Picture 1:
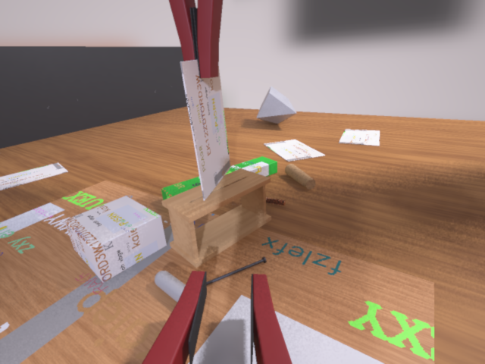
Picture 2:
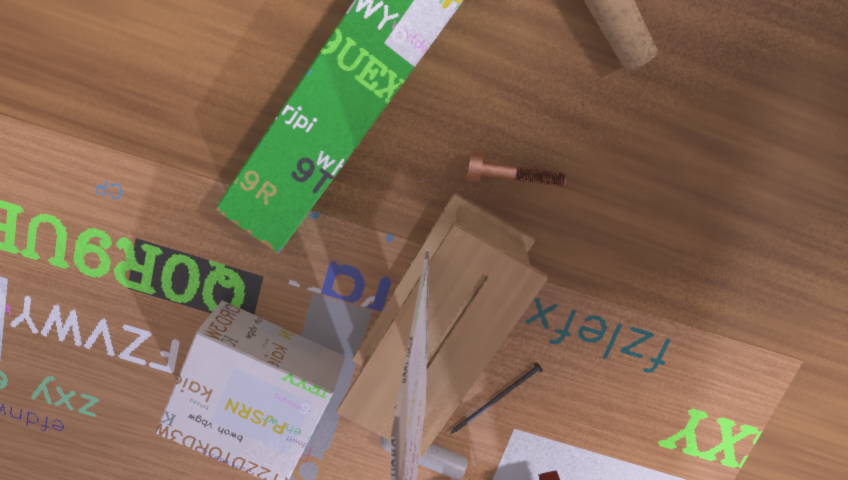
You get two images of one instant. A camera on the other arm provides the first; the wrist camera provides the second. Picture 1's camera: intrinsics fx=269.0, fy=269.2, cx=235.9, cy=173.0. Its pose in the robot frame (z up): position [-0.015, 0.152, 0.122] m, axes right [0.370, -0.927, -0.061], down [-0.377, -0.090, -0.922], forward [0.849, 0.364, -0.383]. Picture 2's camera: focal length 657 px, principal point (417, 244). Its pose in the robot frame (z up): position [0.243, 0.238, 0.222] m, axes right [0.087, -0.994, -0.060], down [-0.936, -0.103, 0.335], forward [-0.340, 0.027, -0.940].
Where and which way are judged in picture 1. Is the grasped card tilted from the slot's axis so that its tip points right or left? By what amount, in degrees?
Right, 2 degrees
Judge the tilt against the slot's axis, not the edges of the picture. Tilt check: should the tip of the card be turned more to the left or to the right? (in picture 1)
left
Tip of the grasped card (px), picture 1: (218, 182)
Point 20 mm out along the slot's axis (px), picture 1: (219, 162)
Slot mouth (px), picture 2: (439, 345)
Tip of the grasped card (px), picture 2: (426, 329)
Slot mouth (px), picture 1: (221, 187)
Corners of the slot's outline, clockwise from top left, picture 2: (482, 275), (487, 278), (400, 408), (395, 406)
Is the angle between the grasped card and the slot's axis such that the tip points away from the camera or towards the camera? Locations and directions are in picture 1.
Away
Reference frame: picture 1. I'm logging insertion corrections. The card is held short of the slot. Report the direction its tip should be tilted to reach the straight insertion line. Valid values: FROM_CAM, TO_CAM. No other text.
TO_CAM
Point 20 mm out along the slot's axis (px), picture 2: (437, 378)
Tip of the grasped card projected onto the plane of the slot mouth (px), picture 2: (426, 327)
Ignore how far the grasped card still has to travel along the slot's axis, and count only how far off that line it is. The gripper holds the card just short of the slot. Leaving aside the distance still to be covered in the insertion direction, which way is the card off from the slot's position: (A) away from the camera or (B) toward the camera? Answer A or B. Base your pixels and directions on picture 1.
A
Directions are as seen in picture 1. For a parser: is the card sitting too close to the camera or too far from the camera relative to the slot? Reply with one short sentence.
It is too far from the camera.
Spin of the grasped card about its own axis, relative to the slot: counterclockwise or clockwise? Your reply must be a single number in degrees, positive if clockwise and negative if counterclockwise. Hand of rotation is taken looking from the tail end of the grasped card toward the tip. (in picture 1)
-29
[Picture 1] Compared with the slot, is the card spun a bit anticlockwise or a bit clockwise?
anticlockwise
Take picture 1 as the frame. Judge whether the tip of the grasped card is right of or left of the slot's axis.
Left
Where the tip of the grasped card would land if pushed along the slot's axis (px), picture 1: (218, 184)
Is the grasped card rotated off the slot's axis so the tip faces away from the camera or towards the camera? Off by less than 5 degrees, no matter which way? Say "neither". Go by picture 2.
neither
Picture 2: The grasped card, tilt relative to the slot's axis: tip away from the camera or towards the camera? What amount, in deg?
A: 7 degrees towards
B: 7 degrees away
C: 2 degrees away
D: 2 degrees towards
D
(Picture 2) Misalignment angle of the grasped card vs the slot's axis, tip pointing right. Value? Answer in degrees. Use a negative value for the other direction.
1
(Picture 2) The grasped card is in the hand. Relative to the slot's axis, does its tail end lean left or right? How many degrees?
Left, 1 degree
